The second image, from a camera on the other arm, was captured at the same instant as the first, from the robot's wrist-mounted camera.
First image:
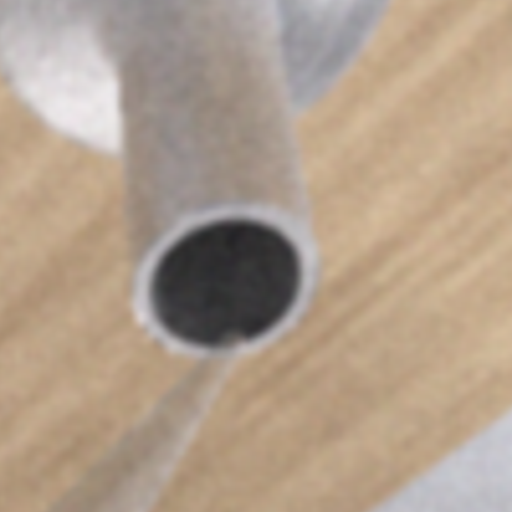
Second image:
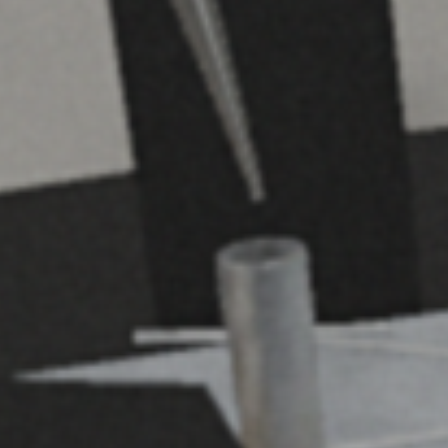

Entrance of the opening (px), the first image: (225, 285)
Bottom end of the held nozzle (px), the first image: (236, 341)
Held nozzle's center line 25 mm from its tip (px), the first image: (126, 479)
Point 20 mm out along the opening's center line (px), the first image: (241, 416)
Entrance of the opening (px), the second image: (260, 251)
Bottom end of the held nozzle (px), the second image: (258, 197)
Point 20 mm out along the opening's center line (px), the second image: (247, 150)
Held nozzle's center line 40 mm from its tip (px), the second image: (196, 5)
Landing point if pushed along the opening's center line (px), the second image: (265, 250)
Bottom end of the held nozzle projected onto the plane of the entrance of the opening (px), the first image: (227, 274)

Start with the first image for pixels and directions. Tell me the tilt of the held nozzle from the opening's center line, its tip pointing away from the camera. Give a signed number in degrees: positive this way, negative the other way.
12

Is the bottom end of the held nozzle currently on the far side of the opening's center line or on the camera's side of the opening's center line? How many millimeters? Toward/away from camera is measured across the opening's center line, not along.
Camera's side, 1.1 mm

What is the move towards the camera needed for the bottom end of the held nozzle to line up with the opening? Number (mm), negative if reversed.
-1.1

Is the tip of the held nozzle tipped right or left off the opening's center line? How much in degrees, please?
Right, 23°

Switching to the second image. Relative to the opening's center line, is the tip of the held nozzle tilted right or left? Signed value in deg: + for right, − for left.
10

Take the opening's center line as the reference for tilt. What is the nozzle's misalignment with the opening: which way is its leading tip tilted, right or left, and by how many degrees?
Right, 10 degrees
